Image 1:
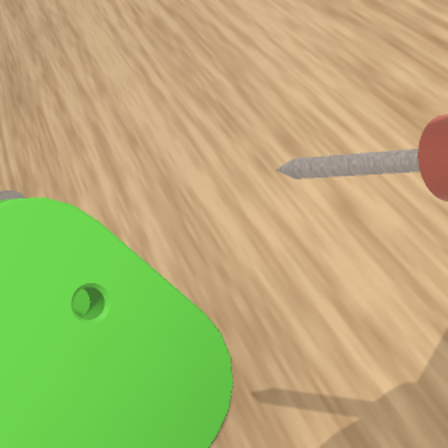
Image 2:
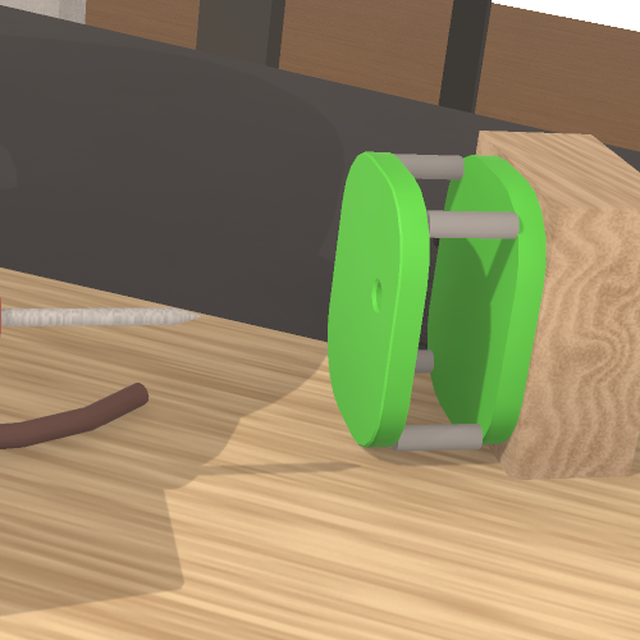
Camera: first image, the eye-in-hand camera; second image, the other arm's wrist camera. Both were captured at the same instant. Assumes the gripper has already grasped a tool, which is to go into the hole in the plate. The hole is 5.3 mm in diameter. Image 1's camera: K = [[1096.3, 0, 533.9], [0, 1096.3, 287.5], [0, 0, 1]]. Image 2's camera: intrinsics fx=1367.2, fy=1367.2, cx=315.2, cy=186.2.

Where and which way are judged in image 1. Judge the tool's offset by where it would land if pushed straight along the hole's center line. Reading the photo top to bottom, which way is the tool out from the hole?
Toward the top
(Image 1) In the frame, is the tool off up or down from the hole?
up
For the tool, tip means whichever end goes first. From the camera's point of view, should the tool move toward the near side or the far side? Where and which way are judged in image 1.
Toward the near side.
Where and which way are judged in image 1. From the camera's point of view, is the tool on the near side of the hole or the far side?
The far side.
